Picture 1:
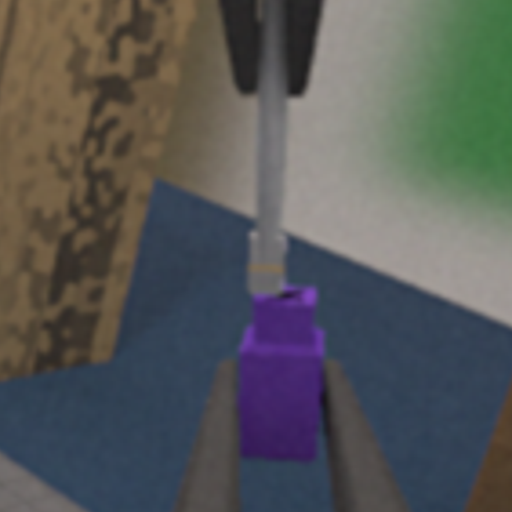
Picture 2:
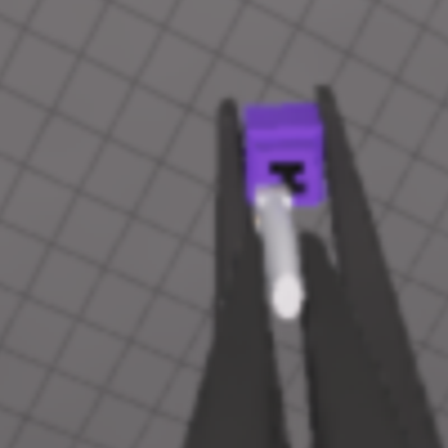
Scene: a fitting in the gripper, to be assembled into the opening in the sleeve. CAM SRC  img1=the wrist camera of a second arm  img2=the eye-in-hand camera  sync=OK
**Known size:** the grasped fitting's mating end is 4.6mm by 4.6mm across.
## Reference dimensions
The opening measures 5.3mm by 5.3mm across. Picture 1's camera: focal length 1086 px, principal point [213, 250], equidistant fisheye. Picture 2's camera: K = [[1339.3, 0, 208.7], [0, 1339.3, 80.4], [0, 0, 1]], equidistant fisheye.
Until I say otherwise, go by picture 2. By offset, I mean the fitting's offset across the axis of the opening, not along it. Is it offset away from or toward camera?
Away

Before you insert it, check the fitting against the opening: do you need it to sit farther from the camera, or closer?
Closer

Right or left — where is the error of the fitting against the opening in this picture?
Left

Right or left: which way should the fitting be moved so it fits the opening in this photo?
right

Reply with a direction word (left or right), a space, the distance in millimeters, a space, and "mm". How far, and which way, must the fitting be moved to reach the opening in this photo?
right 2.9 mm

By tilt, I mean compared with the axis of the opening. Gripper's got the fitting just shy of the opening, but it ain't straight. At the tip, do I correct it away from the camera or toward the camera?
Toward

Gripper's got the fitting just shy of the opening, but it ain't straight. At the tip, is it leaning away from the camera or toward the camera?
Away

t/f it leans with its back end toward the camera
true
